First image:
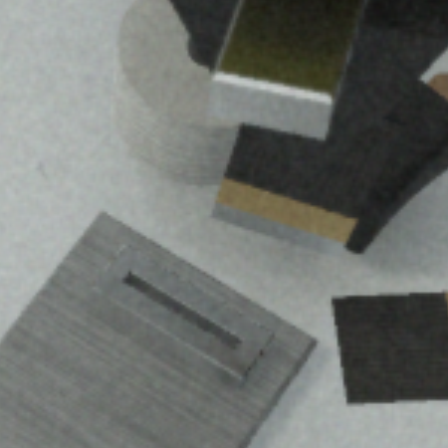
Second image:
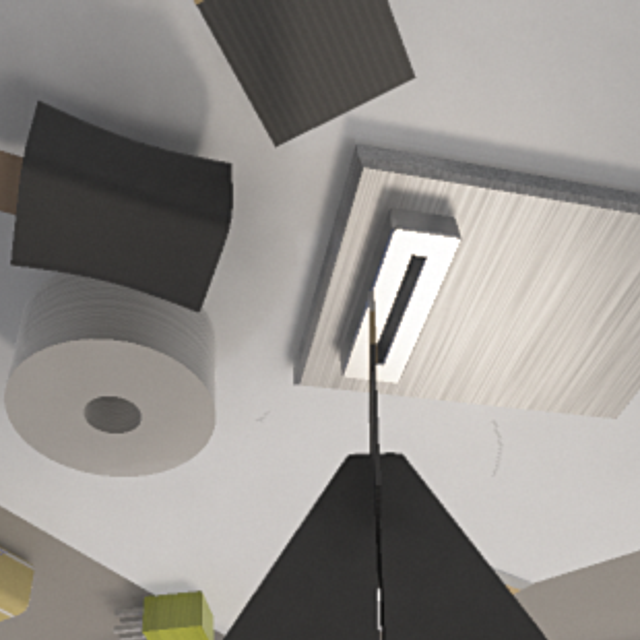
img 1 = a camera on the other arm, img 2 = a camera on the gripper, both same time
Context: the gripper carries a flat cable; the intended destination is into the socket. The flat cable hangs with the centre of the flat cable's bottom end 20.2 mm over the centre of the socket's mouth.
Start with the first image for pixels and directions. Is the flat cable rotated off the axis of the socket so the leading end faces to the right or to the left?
Left
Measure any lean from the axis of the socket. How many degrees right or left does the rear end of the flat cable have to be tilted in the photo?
2° left.
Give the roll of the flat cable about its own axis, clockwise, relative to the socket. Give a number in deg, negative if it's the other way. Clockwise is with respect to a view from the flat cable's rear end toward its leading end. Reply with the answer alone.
-16
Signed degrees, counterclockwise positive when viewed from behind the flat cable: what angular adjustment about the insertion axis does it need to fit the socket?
-16
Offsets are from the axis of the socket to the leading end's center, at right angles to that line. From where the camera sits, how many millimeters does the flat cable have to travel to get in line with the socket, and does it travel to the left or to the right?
11 mm, to the left
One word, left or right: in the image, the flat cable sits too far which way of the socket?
right
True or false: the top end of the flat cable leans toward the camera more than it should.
False
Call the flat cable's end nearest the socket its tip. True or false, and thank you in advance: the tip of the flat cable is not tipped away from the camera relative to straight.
True
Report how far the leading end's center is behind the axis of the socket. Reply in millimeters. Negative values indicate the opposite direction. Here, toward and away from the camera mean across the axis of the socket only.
6
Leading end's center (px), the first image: [274, 235]
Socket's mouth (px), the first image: [182, 309]
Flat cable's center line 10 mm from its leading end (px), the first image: [290, 197]
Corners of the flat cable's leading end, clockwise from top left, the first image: [212, 213], [338, 254], [337, 258], [210, 217]
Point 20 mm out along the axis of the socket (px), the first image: [198, 249]
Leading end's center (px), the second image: [371, 354]
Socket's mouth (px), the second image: [396, 314]
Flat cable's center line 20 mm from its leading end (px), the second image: [375, 465]
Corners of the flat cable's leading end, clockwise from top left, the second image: [368, 291], [374, 291], [374, 408], [368, 408]
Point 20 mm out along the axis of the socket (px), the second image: [413, 403]
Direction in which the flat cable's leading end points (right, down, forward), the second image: [0.03, -0.80, 0.61]
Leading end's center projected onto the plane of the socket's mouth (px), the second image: [357, 262]
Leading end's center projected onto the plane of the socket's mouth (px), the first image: [252, 297]
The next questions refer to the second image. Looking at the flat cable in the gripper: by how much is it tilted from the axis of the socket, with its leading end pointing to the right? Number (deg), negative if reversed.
5
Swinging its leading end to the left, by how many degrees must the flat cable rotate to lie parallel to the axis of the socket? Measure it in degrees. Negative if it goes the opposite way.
5
